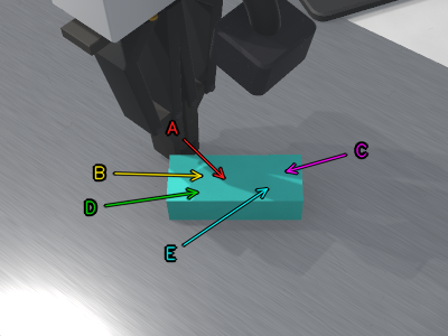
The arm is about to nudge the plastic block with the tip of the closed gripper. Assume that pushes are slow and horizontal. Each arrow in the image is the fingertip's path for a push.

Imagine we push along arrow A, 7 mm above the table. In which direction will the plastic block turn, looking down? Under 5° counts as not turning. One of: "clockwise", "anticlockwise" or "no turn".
anticlockwise
